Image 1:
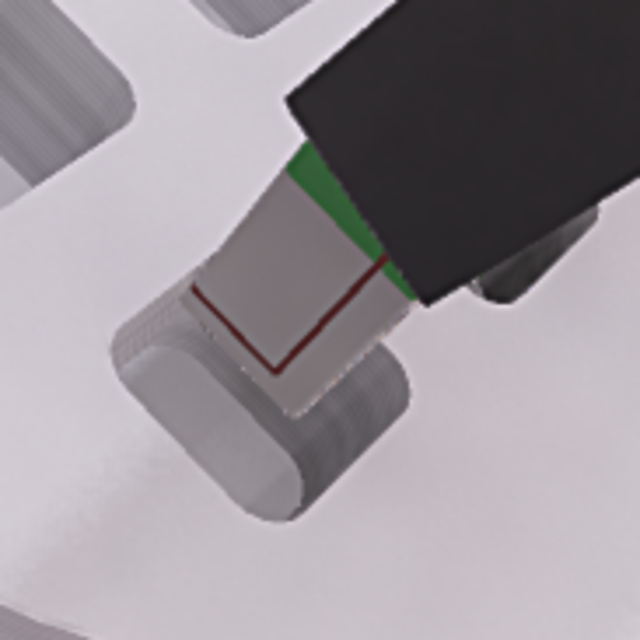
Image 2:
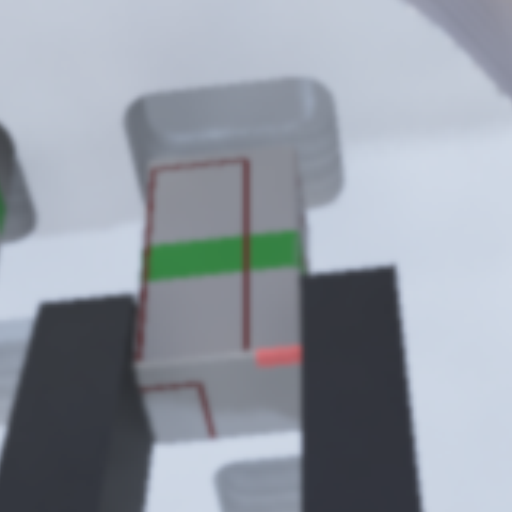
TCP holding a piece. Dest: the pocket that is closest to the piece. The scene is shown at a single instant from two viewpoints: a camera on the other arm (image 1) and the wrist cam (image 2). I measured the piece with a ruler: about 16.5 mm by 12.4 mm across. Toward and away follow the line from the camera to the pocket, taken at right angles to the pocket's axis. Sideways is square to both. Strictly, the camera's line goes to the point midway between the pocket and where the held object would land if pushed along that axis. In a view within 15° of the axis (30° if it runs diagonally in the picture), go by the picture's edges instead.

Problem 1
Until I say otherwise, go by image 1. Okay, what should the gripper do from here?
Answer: It's lined up and straight, so slide it straight in.
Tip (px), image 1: (290, 313)
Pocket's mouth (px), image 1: (266, 371)
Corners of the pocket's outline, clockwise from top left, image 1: (89, 350), (260, 216), (427, 389), (273, 543)
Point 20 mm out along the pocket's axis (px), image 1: (427, 199)
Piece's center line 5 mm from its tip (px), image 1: (328, 272)
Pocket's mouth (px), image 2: (236, 152)
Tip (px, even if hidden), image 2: (229, 191)
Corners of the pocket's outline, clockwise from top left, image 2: (116, 96), (331, 71), (348, 205), (149, 227)
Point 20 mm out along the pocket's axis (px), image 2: (237, 274)
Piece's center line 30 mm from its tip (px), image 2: (227, 392)
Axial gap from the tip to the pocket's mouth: 5 mm
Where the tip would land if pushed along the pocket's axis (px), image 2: (229, 165)
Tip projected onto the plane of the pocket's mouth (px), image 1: (258, 349)

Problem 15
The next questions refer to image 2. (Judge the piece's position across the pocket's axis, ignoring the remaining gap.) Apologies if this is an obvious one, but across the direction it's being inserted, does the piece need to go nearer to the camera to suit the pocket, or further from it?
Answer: nearer

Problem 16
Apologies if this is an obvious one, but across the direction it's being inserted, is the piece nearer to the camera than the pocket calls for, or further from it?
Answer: further

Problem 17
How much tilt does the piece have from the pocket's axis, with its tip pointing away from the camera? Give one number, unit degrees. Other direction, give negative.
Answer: 0
